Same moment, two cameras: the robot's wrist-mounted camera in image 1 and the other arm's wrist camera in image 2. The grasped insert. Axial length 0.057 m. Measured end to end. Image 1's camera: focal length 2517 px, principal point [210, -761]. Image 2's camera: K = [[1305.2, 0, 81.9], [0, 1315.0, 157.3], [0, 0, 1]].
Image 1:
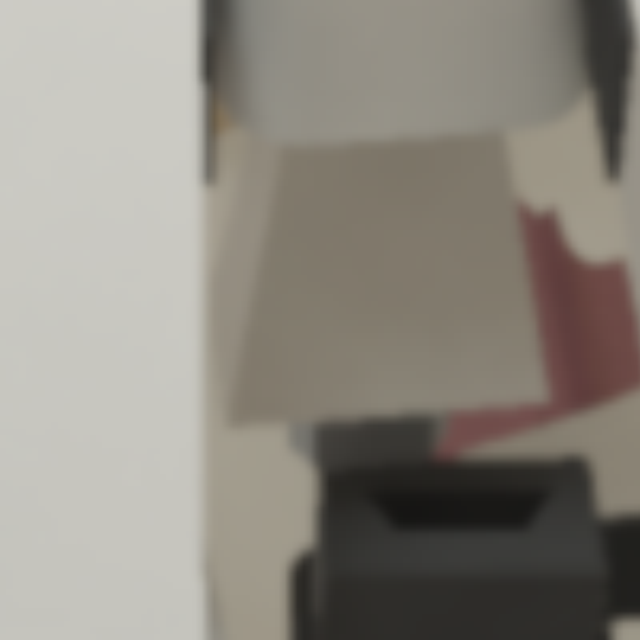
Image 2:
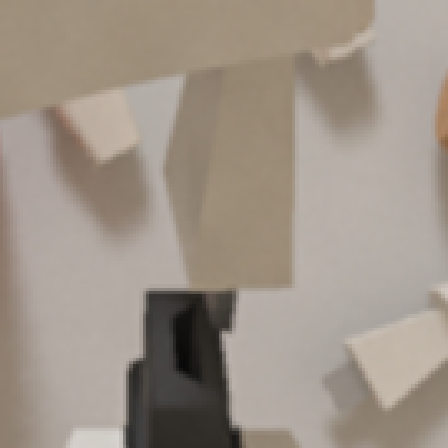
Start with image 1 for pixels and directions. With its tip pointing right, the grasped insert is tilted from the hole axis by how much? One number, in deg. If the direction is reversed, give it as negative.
0

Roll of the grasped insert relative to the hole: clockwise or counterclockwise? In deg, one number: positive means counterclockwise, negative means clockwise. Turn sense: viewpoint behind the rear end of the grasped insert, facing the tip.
5

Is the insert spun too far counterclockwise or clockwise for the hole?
Counterclockwise

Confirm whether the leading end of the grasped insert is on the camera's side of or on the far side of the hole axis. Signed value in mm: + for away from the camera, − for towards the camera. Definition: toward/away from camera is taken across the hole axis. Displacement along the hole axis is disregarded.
2

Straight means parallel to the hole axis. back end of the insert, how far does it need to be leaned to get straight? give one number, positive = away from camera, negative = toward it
-2°

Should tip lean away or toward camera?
away
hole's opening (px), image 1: [459, 510]
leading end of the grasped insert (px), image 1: [370, 454]
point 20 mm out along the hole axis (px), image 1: [477, 276]
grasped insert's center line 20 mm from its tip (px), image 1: [380, 210]
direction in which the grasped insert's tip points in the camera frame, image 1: [0.00, 0.88, 0.47]
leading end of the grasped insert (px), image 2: [214, 303]
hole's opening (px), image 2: [185, 343]
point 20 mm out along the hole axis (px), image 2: [196, 169]
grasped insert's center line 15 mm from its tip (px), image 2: [230, 176]
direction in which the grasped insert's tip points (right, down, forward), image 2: [-0.03, 0.82, 0.58]
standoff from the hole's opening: 1 mm
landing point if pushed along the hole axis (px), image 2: [214, 308]
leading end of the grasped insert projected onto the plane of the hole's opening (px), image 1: [370, 461]
